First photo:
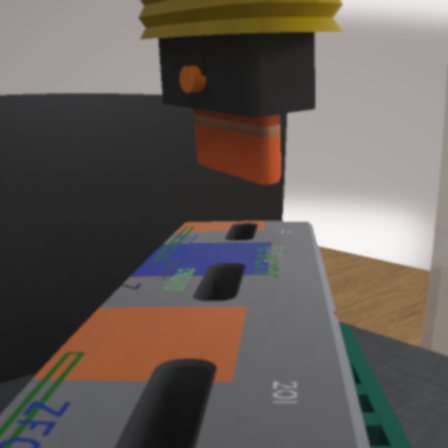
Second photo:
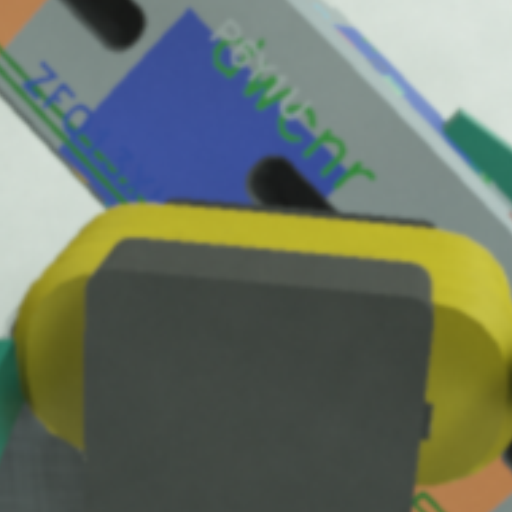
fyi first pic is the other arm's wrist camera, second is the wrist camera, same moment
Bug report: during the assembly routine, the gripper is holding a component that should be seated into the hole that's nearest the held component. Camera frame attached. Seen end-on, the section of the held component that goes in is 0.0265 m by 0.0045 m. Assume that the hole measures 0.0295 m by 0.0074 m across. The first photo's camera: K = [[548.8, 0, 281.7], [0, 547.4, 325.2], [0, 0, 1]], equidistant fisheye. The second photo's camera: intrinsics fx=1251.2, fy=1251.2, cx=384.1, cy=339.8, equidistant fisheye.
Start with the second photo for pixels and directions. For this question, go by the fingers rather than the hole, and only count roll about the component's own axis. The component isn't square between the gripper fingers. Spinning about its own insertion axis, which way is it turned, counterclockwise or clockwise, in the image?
clockwise

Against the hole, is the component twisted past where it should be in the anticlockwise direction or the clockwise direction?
anticlockwise

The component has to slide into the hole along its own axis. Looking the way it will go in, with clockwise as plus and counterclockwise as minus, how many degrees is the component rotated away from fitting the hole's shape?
-39.7°

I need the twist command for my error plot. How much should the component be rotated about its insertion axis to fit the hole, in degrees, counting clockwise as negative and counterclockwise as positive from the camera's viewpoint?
-39.7°

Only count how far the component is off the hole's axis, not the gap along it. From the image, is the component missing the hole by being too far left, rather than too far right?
No

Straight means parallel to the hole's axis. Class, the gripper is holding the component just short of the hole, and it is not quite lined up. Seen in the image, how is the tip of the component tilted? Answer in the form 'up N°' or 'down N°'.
up 8.2°

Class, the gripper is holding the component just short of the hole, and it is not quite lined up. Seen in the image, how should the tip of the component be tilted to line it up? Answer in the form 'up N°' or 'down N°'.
down 8.2°

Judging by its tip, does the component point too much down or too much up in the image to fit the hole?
up

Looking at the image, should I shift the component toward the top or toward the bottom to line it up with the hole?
Shift it toward the bottom of the image.

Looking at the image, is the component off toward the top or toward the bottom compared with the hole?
It's off toward the top of the image.

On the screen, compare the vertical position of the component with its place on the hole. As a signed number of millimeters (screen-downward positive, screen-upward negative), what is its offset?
-3 mm

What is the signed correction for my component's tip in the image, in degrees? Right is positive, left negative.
7.1°

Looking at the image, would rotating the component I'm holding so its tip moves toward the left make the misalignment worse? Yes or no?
Yes

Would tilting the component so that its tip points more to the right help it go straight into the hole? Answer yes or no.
yes
